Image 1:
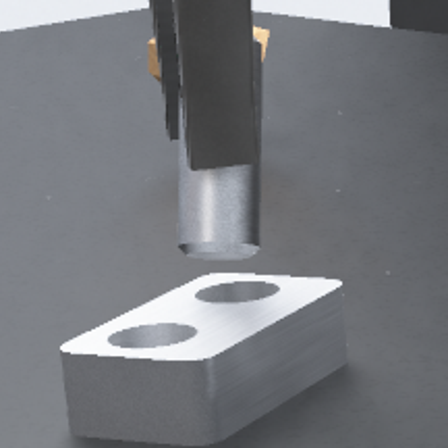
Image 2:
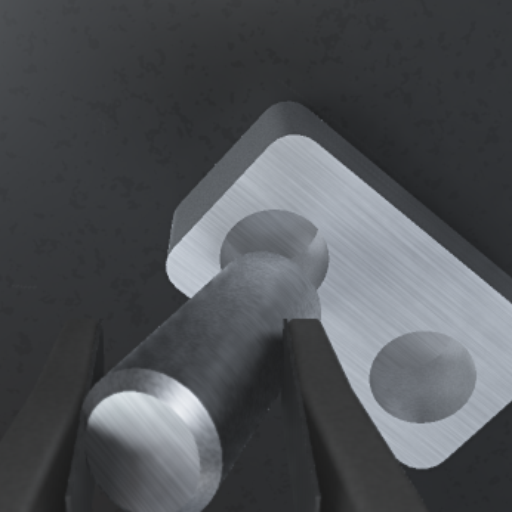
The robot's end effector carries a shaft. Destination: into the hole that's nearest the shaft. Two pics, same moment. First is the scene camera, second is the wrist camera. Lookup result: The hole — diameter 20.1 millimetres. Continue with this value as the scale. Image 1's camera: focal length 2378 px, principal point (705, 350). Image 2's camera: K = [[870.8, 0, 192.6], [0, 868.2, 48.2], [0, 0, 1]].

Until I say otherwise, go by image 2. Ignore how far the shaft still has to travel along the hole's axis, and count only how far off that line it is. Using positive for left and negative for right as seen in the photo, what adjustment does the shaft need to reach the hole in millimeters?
-1.4 mm

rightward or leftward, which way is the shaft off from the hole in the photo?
leftward

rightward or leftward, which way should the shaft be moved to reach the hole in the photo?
rightward

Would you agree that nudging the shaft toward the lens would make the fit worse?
No

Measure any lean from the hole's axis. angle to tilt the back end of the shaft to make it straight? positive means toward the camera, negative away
-12°

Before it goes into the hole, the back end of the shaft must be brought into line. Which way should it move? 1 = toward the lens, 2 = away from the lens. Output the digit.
2

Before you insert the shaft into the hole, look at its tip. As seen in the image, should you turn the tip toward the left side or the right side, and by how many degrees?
The left side, 18 degrees
